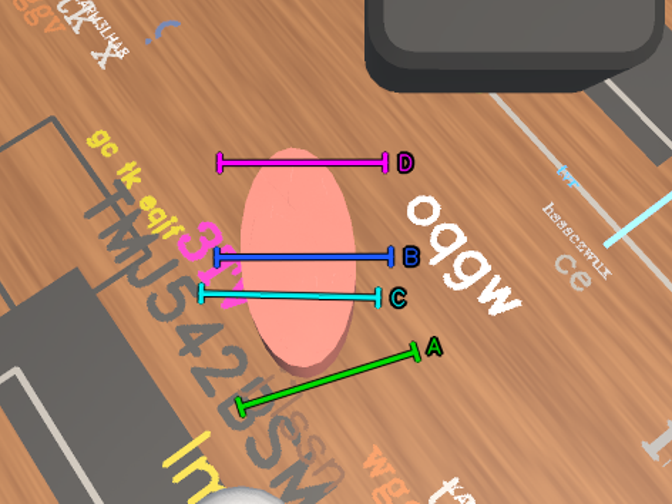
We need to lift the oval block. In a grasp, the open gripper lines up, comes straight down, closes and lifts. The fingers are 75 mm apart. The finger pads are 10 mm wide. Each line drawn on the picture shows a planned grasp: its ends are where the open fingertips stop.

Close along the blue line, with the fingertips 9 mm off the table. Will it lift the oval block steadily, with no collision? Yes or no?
Yes
